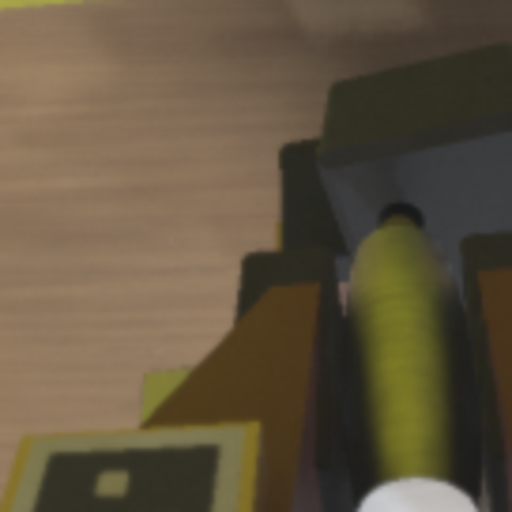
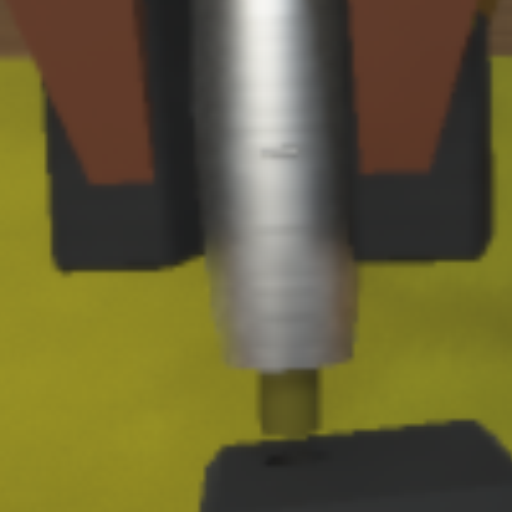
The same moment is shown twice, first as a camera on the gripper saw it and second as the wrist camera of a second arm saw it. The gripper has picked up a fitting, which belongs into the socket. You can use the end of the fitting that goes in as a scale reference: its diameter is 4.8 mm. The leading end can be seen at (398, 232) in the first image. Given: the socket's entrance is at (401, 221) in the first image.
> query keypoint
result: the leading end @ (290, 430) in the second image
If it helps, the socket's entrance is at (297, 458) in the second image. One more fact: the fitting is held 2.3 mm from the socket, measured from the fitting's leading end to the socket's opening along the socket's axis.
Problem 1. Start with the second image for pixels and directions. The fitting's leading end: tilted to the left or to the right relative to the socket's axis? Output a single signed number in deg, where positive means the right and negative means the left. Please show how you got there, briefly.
Leading end at (290, 430)
30 mm back along its center line: (273, 43)
If it were straight, that would be at (247, 46)
The difference has a component of 26.2 px to the right
At about 13.11 px/mm, that's 26.2 / 13.11 = 2.0 mm
Its back end leans asin(2.0 / 30) = 4° that way, so its leading end points to the left
Answer: -4
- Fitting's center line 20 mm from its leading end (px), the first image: (406, 351)
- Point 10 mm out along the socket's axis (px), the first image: (398, 274)
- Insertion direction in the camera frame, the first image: [0.15, -0.48, 0.86]
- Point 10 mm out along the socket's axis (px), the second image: (283, 332)
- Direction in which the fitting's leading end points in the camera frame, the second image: [0.05, 0.99, 0.12]
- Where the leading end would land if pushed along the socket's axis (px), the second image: (293, 458)
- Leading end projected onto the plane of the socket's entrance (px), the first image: (398, 221)
